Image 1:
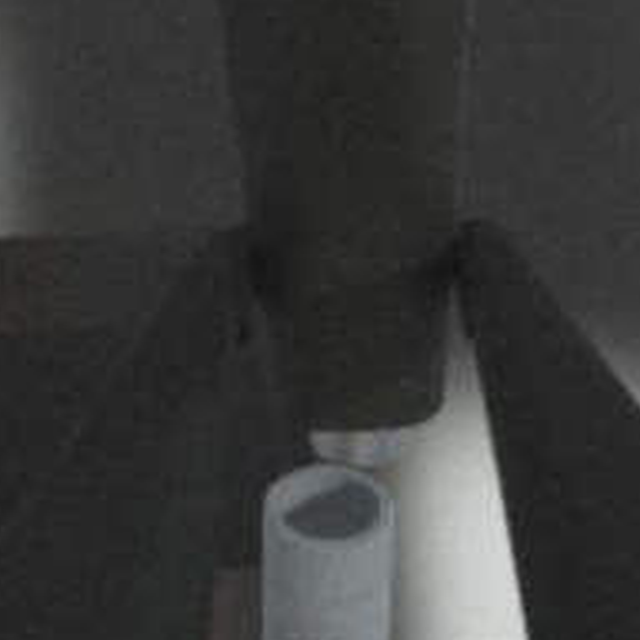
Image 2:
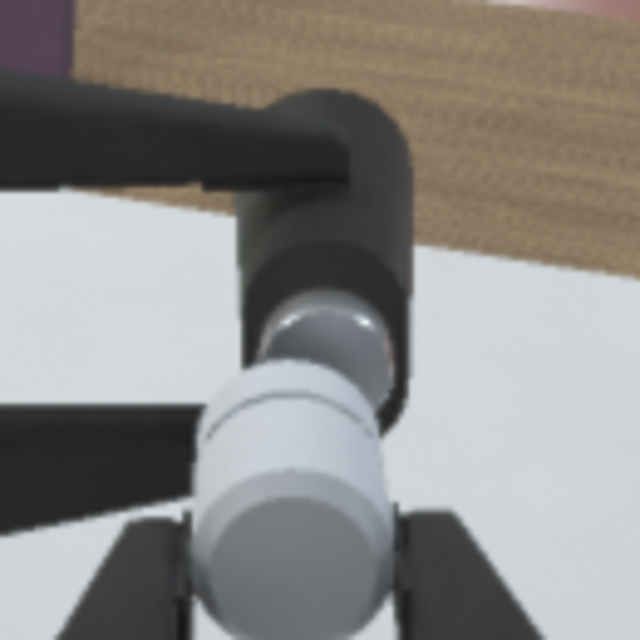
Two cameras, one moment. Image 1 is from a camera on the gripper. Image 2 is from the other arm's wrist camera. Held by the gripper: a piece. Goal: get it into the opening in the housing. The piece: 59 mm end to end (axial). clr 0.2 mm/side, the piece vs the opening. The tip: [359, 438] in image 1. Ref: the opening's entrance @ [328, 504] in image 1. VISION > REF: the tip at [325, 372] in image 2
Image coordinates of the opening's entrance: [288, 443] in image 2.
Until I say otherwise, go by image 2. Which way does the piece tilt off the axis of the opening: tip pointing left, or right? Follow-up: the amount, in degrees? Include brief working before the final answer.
Tip at [325, 372]
50 mm back along its center line: [324, 229]
If it were straight, that would be at [312, 205]
The difference has a component of 11.0 px right
At about 8.9 px/mm, that's 11.0 / 8.9 = 1.2 mm
Its back end leans asin(1.2 / 50) = 1° that way, so its tip points left
Answer: Left, 1°

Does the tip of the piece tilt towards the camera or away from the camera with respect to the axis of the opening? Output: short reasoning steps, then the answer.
Tip at [325, 372]
50 mm back along its center line: [324, 229]
If it were straight, that would be at [312, 205]
The difference has a component of 24.1 px away from the camera
At about 8.47 px/mm, that's 24.1 / 8.47 = 2.8 mm
Its back end leans asin(2.8 / 50) = 3° that way, so its tip points towards the camera
Answer: Towards

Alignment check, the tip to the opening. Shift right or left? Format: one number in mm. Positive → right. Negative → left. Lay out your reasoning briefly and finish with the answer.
Tip at [325, 372], opening at [288, 443]
Gap along the axis ≈ 7.1 mm
Pushed straight in, it lands at [328, 403]
Its miss has a component of 41.9 px right
Scale that way ≈ 11.6 px/mm
Offset = 41.9 / 11.6 = 3.6 mm
Answer: -3.6

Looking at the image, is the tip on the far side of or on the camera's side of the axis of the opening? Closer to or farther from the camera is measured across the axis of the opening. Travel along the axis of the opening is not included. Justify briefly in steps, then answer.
Image 2: tip at [325, 372], opening at [288, 443]
Image 1: tip at [359, 438], opening at [328, 504]
Let g be the gap along the axis, d the offset away from image 2's camera, and s the offset to the right in image 2
s ≈ 3.6 mm
In image 2 it looks 6.2 mm out along the axis: 0.41 g - 0.91 d + 0.02 s = 6.2
In image 1 it looks 7.8 mm out along the axis: 0.78 g + 0.01 d + 0.62 s = 7.8
Solving: g = 7.2 mm, d = -3.5 mm
Answer: Camera's side

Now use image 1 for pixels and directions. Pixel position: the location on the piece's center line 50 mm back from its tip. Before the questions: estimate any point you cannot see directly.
[344, 47]

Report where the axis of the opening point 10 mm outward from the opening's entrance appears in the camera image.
[329, 435]

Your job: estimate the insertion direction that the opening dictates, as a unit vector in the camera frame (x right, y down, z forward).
[-0.01, 0.93, 0.36]

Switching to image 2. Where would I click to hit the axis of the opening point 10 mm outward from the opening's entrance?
[286, 398]

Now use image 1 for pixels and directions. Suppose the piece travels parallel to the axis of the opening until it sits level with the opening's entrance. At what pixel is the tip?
[357, 486]

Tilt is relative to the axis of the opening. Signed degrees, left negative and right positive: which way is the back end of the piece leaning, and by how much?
-3°

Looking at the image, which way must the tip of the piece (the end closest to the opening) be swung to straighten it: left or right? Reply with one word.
left
